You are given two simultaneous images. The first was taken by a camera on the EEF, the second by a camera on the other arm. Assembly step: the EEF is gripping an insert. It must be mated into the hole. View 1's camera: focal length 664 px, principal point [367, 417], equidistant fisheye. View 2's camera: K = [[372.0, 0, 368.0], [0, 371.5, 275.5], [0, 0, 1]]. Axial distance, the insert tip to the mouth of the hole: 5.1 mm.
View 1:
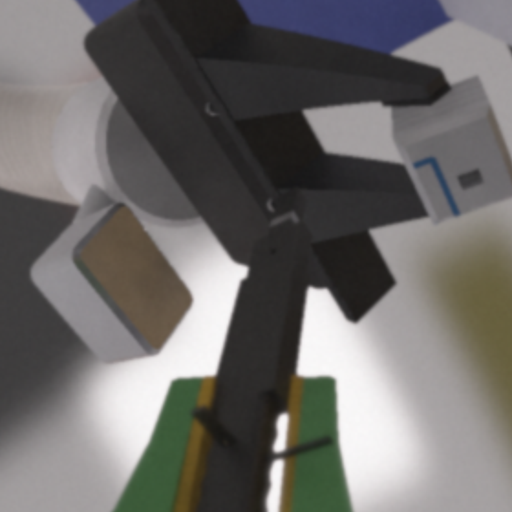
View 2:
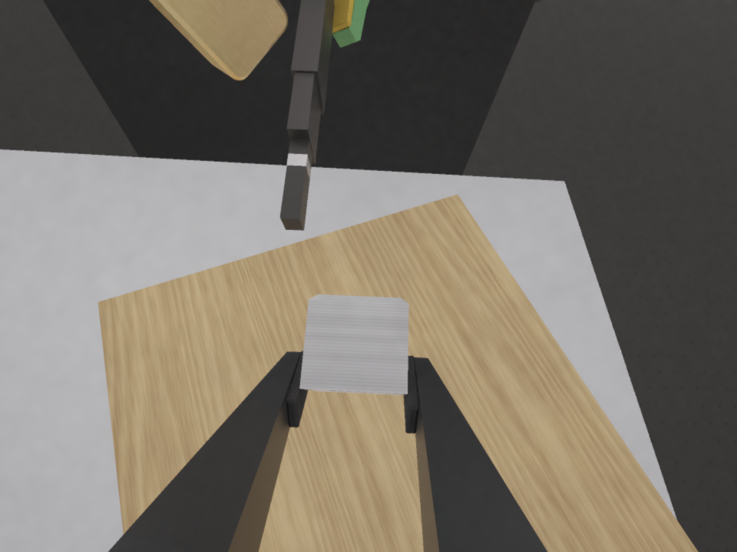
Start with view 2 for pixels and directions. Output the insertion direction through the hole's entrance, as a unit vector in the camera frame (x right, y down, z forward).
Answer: [-0.05, 0.95, -0.32]
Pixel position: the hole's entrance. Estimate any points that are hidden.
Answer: [371, 306]
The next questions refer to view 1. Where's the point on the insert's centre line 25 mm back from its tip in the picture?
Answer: [275, 276]
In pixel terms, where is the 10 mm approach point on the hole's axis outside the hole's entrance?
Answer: [477, 205]
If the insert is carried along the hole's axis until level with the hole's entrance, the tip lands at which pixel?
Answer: [295, 183]
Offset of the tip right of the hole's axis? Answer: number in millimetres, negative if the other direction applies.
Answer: -32.2
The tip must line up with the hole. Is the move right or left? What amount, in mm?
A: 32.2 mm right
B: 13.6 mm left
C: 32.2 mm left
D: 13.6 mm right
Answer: A
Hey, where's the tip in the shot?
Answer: [292, 196]
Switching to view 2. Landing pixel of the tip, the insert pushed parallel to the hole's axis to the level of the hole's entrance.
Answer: [288, 255]
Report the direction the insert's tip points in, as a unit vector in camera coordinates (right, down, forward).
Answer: [-0.05, 0.95, -0.32]
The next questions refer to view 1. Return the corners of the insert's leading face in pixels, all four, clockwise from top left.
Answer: [278, 194], [298, 185], [306, 198], [286, 207]
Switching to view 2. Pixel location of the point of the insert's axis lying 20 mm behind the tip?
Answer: [305, 118]
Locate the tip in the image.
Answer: [292, 224]
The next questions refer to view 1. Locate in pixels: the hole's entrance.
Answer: [470, 179]
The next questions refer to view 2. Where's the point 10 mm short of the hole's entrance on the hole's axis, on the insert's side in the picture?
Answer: [373, 265]
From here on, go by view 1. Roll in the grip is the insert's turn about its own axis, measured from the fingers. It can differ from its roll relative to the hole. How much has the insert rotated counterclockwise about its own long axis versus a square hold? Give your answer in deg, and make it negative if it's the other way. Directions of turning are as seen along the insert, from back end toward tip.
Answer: +26
